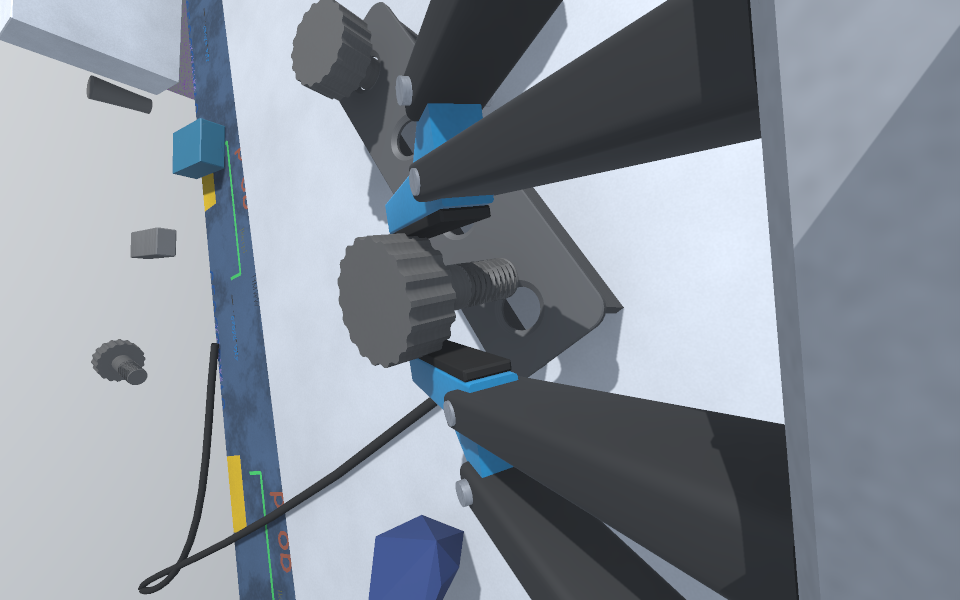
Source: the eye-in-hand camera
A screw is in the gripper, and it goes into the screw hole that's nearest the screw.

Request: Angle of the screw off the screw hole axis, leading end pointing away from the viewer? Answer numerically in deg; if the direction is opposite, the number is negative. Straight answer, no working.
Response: -9.9
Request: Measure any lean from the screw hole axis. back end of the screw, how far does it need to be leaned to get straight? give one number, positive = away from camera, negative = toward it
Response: -9.9°
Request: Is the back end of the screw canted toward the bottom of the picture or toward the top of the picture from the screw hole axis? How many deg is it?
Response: down, 11.4 degrees
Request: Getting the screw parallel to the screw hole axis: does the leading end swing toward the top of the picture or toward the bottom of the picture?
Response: down
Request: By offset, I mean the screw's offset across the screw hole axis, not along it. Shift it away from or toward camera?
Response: Toward
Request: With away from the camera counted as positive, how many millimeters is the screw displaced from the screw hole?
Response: 4.1 mm
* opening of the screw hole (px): (518, 308)
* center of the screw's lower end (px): (503, 278)
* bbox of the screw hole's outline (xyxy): [499, 286, 538, 330]
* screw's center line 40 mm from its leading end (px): (384, 300)
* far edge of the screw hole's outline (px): (499, 306)
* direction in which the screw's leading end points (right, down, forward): [0.70, -0.16, 0.70]
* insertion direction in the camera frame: [0.56, 0.03, 0.83]
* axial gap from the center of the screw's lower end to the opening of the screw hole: 2.7 mm
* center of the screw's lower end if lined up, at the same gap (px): (513, 308)
